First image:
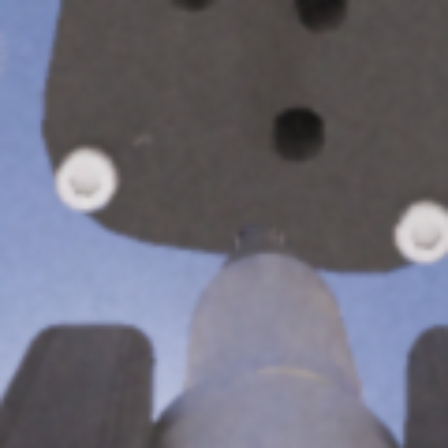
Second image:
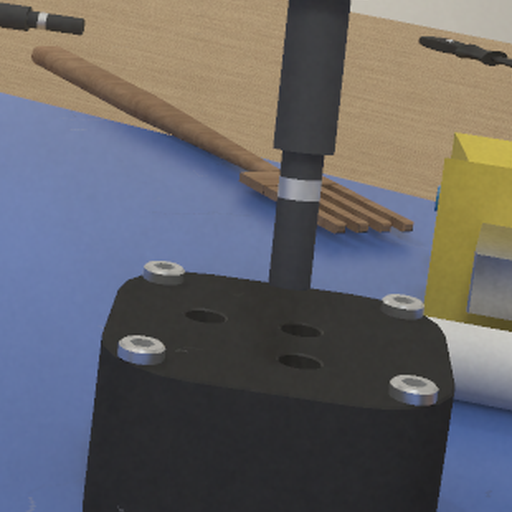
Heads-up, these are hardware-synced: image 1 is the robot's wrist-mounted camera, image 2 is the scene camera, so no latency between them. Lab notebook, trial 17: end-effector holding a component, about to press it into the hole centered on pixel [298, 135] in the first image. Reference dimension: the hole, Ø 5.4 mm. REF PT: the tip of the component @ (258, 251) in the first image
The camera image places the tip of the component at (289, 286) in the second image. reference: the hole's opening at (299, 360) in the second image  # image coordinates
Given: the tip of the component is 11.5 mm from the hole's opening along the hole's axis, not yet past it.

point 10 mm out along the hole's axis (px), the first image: (302, 165)
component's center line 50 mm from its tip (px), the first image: (271, 386)
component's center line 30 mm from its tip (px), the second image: (316, 33)
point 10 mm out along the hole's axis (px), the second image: (309, 282)
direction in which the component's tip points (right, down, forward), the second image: [-0.10, 0.99, 0.02]
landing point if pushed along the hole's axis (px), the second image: (276, 378)
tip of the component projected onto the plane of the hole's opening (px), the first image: (257, 211)
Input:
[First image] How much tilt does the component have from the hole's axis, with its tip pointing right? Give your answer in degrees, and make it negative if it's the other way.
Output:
-1
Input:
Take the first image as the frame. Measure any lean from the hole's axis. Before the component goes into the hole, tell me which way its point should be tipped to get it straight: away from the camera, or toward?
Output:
Toward
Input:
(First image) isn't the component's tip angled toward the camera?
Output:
no
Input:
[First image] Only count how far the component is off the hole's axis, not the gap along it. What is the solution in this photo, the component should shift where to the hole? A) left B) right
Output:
B
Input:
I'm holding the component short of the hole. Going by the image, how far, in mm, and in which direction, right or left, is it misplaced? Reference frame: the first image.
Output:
4 mm, left
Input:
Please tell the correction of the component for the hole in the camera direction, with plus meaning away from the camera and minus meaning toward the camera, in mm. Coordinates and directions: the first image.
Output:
-7 mm
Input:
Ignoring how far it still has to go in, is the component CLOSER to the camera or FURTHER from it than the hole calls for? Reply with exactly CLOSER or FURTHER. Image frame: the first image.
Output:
FURTHER
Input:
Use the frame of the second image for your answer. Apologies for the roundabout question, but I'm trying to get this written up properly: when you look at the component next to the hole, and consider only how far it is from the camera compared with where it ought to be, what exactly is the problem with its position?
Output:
It's too close to the camera
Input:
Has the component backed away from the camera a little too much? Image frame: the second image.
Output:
No
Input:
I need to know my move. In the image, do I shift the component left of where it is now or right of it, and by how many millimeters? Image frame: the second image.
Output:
Right of it, 2 mm
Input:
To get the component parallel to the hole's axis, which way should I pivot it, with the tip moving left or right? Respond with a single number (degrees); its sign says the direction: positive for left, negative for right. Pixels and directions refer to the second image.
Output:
+1
